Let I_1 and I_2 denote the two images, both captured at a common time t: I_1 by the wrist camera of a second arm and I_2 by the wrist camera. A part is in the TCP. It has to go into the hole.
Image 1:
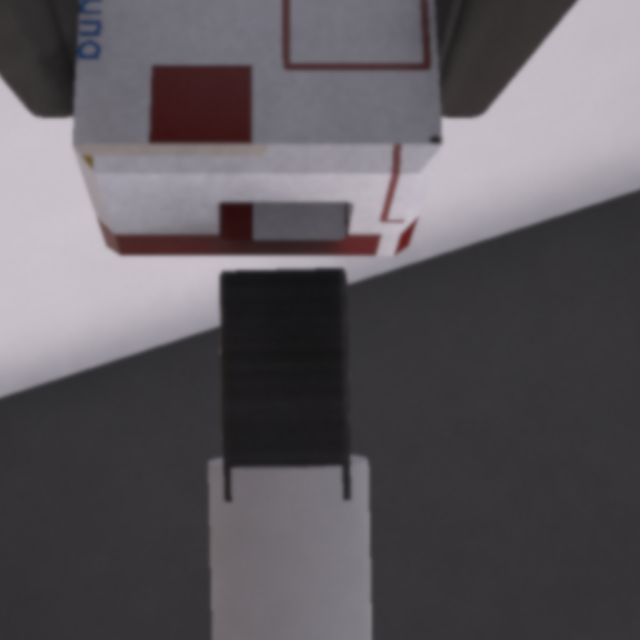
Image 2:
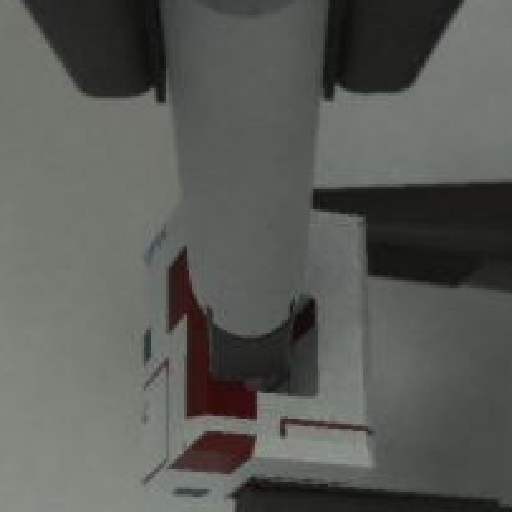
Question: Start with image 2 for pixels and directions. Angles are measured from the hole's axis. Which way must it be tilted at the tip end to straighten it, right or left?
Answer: left
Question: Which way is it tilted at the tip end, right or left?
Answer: right
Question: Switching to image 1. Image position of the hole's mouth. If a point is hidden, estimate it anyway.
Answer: (284,221)
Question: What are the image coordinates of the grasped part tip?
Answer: (283,270)
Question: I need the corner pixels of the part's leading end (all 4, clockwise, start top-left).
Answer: (221,270), (343,267), (342,270), (228,272)
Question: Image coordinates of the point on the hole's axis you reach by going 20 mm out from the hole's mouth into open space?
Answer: (286,449)
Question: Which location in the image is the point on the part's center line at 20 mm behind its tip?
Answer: (288,492)
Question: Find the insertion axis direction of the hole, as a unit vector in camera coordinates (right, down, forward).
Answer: [0.00, -0.95, 0.32]
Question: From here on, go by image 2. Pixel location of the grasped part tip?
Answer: (247,328)
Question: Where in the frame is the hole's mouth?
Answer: (280,342)
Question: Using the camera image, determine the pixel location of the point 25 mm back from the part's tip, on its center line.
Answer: (246,226)
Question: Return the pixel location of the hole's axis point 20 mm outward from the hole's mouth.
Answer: (356,267)
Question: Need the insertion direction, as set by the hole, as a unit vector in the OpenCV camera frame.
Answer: [-0.30, 0.31, 0.90]
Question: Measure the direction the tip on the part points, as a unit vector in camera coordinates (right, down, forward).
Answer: [0.03, 0.31, 0.95]
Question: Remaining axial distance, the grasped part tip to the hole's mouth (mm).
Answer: 2.7 mm
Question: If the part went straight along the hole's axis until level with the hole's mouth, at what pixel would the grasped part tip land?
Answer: (238,338)
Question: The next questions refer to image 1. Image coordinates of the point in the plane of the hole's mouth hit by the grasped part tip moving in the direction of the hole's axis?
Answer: (283,242)
